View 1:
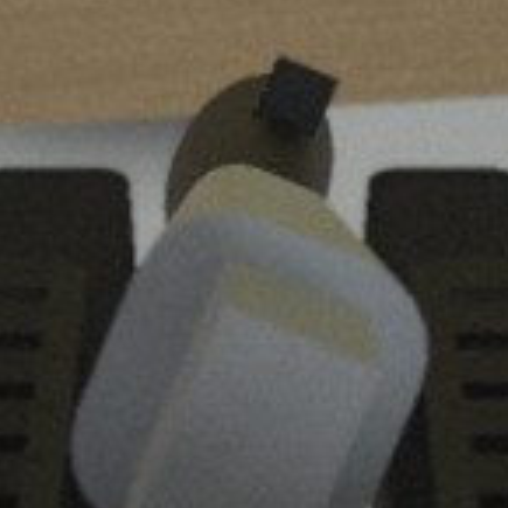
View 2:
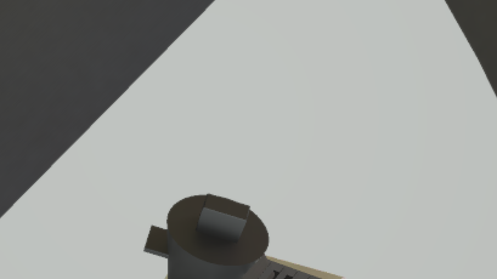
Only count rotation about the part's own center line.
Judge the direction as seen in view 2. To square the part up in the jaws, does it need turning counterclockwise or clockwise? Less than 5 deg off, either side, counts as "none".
Clockwise
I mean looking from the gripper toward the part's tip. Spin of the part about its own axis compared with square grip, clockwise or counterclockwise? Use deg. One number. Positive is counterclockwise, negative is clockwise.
-23
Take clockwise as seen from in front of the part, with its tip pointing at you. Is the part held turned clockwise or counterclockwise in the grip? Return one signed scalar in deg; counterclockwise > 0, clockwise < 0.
23
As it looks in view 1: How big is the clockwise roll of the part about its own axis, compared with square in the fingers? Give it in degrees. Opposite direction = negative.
23
